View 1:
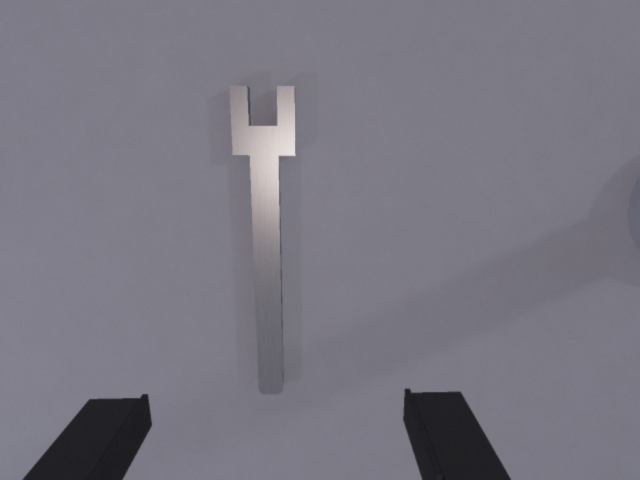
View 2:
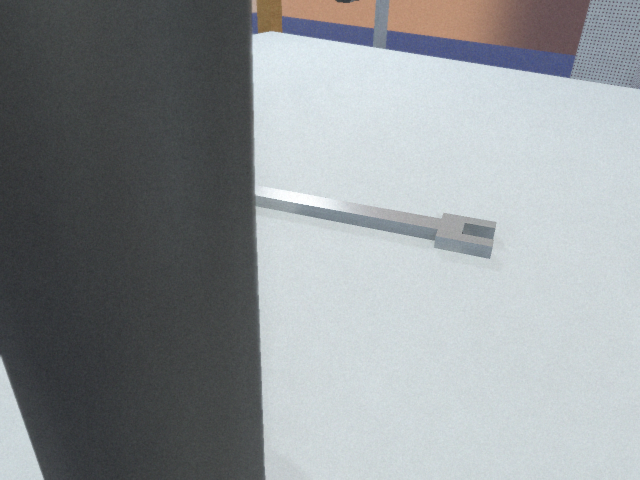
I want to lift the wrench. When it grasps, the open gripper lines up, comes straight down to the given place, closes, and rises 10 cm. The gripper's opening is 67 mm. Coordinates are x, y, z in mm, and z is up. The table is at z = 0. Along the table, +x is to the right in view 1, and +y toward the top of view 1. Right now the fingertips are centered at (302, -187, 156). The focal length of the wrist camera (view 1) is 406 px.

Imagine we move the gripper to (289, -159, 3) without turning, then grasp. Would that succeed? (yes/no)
yes
